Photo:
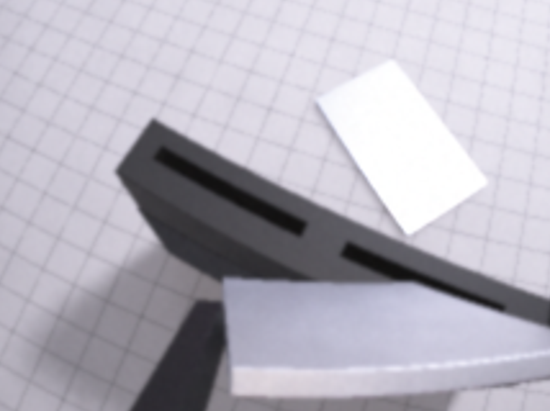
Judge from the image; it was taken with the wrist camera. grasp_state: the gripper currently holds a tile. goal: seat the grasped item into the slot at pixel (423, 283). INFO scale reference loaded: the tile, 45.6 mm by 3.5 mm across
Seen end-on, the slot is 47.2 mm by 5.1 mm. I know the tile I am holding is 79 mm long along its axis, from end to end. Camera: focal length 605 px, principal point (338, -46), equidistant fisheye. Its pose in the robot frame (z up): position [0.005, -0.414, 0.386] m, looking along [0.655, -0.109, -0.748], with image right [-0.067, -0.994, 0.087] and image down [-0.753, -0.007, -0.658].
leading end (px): (319, 289)
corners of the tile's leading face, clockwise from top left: (223, 277), (412, 282), (411, 296), (222, 292)
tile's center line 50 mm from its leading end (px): (371, 331)
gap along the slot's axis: 13.0 mm
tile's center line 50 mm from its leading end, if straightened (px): (338, 240)
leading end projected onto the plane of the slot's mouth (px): (316, 297)

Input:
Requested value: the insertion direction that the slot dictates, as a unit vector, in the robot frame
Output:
[0.00, 0.00, -1.00]

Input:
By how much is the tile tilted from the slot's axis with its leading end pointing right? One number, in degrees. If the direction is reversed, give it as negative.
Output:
-6

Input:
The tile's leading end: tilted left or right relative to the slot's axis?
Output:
left

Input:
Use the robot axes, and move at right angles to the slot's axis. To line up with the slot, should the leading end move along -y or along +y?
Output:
-y

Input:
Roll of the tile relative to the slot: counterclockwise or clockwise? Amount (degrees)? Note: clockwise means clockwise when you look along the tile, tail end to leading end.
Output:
counterclockwise, 25°

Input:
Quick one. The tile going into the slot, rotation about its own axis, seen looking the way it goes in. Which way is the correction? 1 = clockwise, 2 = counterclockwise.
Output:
1

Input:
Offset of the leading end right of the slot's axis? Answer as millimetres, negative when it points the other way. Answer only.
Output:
-28.1

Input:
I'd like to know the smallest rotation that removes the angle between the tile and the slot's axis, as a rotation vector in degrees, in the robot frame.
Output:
[-5, 18, 0]

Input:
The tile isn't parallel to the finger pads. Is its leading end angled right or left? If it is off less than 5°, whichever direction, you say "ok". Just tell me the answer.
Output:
left

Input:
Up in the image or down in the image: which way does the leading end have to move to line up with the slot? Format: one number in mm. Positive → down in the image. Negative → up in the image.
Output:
-3.9

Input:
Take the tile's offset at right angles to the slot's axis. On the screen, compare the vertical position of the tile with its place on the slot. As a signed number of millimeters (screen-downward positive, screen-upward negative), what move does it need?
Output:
-3.9 mm

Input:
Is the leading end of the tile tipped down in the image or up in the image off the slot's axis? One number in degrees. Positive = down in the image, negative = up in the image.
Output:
-18

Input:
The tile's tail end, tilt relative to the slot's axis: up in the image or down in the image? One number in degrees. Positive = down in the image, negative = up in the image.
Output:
18

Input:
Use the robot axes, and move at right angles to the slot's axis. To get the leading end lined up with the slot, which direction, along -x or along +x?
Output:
+x
